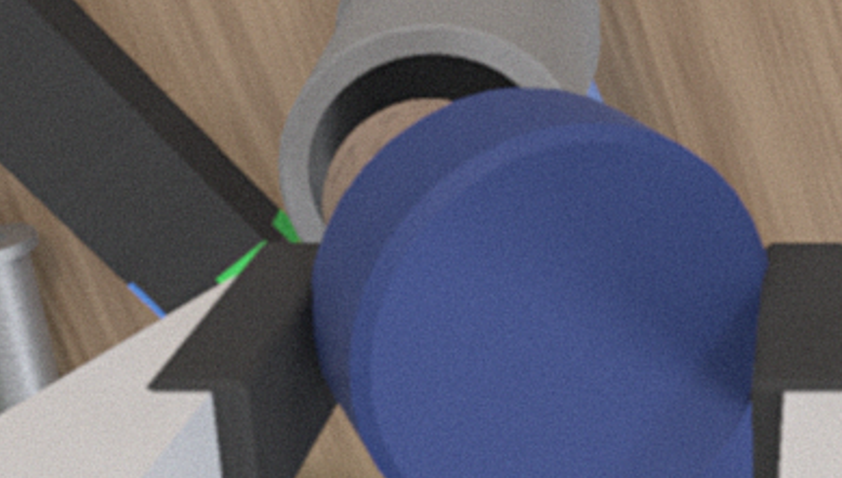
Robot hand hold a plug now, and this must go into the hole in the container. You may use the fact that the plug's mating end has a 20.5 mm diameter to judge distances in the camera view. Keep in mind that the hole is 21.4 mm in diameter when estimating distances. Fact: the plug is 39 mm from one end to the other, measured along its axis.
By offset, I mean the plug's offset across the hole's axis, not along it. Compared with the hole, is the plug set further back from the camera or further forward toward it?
Further back
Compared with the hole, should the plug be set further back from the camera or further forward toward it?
Further forward
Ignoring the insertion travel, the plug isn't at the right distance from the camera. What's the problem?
It's too far from the camera.
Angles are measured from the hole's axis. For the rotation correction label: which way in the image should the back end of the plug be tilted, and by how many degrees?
Left, 17.7°
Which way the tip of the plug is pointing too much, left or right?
It points too much to the left.
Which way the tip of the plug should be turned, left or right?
It should be turned to the right.
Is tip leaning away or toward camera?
away
